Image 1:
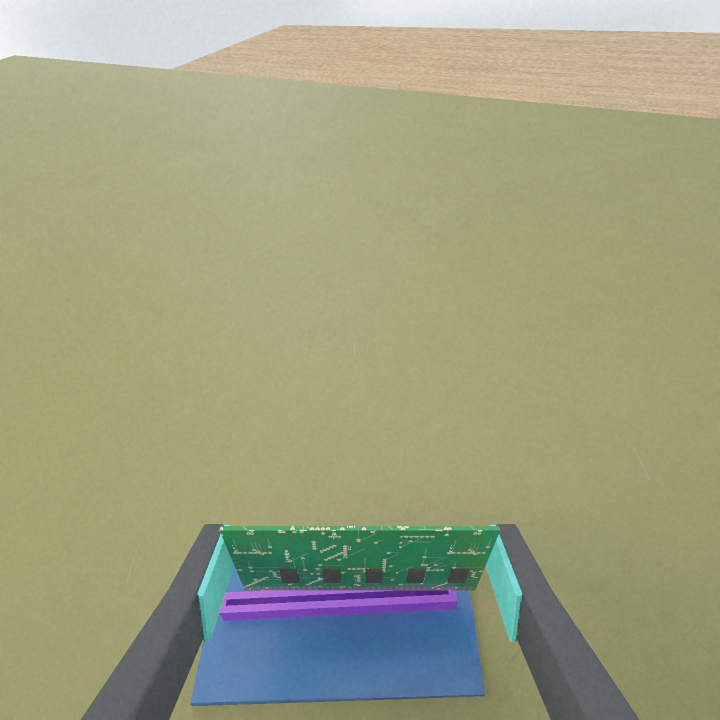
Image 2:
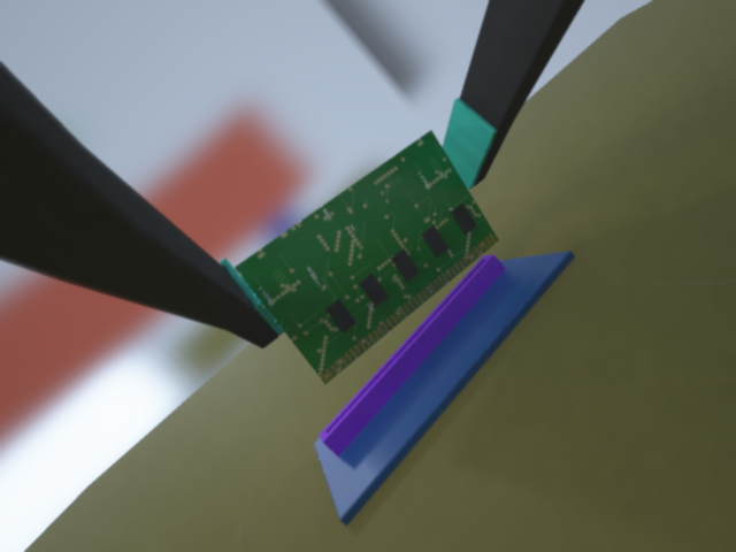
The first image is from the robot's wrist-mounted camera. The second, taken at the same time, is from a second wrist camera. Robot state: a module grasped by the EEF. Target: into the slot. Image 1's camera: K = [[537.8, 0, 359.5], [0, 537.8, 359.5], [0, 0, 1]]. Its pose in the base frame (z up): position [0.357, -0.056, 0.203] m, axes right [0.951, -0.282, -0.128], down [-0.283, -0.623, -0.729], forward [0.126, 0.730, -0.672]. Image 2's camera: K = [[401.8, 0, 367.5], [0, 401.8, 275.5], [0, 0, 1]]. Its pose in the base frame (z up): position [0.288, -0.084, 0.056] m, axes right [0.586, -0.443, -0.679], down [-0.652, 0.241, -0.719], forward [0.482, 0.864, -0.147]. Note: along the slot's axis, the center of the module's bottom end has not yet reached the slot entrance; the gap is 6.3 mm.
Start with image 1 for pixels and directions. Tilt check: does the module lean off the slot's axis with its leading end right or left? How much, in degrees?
6° left

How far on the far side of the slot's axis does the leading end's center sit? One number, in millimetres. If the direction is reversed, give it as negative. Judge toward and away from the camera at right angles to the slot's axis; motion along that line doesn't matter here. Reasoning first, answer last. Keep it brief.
Image 1: leading end at (360, 588), slot at (335, 597)
Image 2: leading end at (417, 307), slot at (410, 340)
Let g be the gap along the axis, d the offset away from image 1's camera, and s the offset to the right in image 1
s ≈ 9.3 mm
In image 1 it looks -0.9 mm out along the axis: 0.43 g + 0.9 d - 0.05 s = -0.9
In image 2 it looks 6.5 mm out along the axis: 0.94 g + 0.29 d + 0.16 s = 6.5
Solving: g = 6.4 mm, d = -3.6 mm
Answer: -3.6

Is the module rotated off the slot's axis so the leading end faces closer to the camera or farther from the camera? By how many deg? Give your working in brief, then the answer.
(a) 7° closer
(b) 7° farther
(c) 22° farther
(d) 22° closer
Leading end at (360, 588)
30 mm back along its center line: (360, 553)
If it were straight, that would be at (347, 546)
The difference has a component of 9.9 px closer to the camera
At about 2.92 px/mm, that's 9.9 / 2.92 = 3.4 mm
Its rear end leans asin(3.4 / 30) = 7° that way, so its leading end points farther from the camera
Answer: b
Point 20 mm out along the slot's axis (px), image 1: (325, 571)
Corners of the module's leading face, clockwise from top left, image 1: (250, 586), (469, 586), (469, 590), (250, 590)
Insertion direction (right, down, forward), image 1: [0.13, 0.73, 0.67]
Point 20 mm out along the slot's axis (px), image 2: (371, 299)
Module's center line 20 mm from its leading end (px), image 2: (385, 261)
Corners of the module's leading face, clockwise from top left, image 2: (329, 379), (493, 243), (495, 243), (330, 381)
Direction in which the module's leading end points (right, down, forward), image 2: [0.56, 0.80, 0.19]
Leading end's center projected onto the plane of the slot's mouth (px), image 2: (429, 320)
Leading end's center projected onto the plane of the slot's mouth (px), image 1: (362, 596)

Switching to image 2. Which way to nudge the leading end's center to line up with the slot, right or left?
Left

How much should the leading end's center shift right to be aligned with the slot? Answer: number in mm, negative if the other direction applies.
-9.7

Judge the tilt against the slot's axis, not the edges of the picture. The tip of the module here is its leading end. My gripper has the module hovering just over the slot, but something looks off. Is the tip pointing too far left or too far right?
Too far left.

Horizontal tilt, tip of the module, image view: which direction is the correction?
Right
